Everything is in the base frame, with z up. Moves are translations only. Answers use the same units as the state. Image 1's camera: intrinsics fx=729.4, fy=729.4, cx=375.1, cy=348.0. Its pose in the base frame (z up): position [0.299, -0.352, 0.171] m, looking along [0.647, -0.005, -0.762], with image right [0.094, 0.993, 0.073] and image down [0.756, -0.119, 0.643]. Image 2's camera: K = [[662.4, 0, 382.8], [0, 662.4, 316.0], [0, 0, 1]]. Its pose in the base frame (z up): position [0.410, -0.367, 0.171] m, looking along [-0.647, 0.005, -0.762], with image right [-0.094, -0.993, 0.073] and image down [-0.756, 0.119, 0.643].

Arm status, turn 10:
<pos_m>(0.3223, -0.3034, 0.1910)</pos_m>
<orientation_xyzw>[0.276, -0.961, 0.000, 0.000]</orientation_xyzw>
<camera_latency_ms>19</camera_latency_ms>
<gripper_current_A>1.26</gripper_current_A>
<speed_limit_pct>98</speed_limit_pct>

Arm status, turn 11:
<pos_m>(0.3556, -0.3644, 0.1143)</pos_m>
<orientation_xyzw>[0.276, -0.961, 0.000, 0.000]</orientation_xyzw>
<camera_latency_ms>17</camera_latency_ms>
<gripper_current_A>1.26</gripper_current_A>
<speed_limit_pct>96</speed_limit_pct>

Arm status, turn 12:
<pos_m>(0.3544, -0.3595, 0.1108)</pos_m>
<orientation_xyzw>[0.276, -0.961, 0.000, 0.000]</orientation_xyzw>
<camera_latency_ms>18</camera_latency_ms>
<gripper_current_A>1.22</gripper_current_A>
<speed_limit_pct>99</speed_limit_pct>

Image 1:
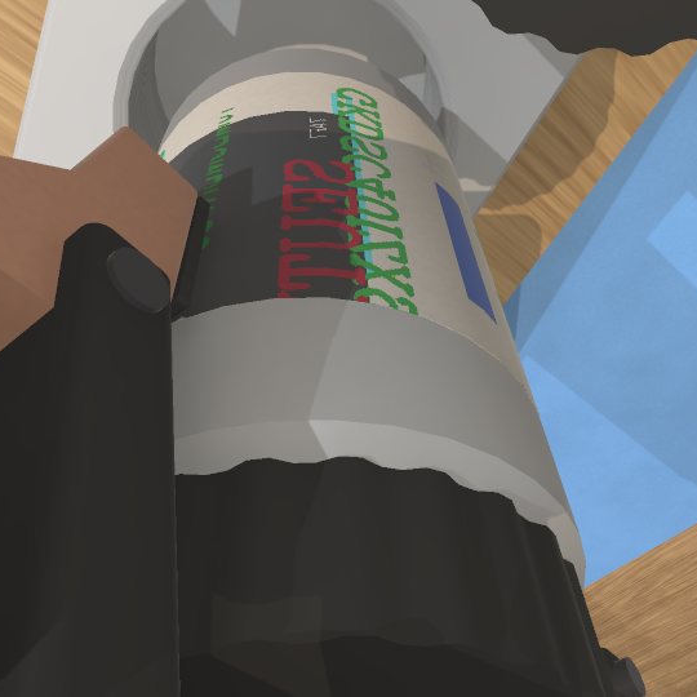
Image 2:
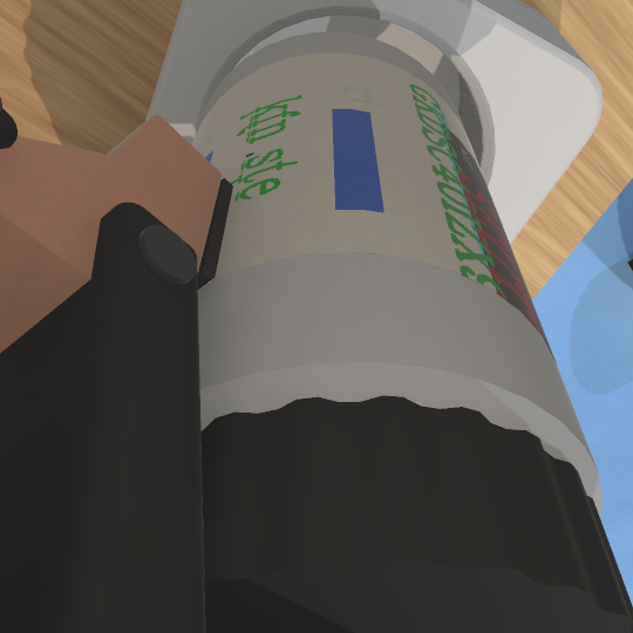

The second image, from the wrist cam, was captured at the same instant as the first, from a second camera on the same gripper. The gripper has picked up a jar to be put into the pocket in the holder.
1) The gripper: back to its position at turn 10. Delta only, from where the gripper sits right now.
(-0.0321, 0.0561, 0.0802)

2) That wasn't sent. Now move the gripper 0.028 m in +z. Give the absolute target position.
(0.3544, -0.3595, 0.1388)
